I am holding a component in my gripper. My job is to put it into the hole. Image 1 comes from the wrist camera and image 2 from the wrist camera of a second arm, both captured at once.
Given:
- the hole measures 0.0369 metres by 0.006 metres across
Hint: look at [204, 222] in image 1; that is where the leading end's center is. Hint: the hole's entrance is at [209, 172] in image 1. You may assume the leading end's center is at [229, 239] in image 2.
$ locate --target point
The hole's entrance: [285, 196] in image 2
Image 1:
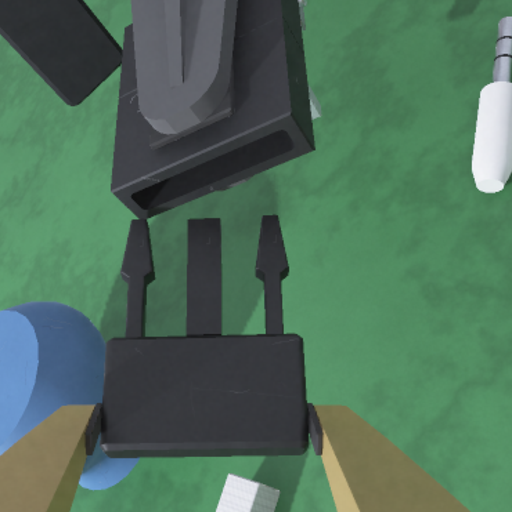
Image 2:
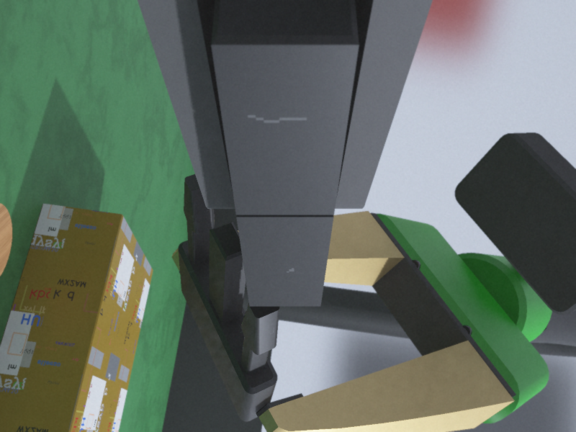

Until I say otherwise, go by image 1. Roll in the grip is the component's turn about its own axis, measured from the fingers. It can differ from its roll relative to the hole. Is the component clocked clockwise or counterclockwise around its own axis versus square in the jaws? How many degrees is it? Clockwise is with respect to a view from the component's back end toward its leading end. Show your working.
Across its leading end, its midline runs from [132, 225] to [278, 220]
Square in the fingers, that would run from [131, 222] to [277, 222]
So it's rolled about 3° counterclockwise
Answer: counterclockwise, 3 degrees

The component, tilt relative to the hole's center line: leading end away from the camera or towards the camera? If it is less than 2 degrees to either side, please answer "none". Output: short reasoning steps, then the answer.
If it were straight, the component would be seen about 49° from end-on
It's seen about 57° from end-on
Its back end leans 57 - 49 = 8° away from the camera, so its leading end points towards the camera
Answer: towards

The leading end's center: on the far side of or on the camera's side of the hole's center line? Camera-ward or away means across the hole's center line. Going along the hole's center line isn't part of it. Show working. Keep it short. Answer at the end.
Image 1: leading end at [204, 222], hole at [209, 172]
Image 2: leading end at [229, 239], hole at [285, 196]
Let g be the gap along the axis, d the offset away from image 1's camera, and s the offset to the right in image 1
s ≈ -1.1 mm
In image 1 it looks 10.8 mm out along the axis: 0.71 g + 0.7 d = 10.8
In image 2 it looks -10.0 mm across the axis (right is positive): -0.86 d - 0.5 s = -10.0
Solving: g = 3.1 mm, d = 12.3 mm
Answer: far side

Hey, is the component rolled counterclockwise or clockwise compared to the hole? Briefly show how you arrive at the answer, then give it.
Across its leading end, its midline runs from [132, 225] to [278, 220]
Matched to the hole, that would run from [144, 242] to [270, 201]
So it's rolled about 27° clockwise
Answer: clockwise
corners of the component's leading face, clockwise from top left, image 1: [130, 219], [278, 214], [277, 226], [133, 230]
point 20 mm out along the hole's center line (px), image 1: [210, 248]
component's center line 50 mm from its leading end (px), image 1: [204, 444]
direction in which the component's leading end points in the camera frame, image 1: [0.00, -0.91, 0.41]
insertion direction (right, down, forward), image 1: [0.00, -0.85, 0.52]
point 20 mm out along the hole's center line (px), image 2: [285, 246]
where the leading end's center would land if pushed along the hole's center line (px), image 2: [227, 231]
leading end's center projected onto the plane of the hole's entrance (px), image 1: [204, 212]

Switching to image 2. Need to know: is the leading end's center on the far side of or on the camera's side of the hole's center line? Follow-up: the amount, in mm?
camera's side, 6.1 mm

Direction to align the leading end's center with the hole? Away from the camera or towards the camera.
away

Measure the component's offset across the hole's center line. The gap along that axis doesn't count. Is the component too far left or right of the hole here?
left

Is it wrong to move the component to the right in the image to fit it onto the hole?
No

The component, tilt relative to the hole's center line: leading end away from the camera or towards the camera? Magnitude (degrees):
away, 3 degrees

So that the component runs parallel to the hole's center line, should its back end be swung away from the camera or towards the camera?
away
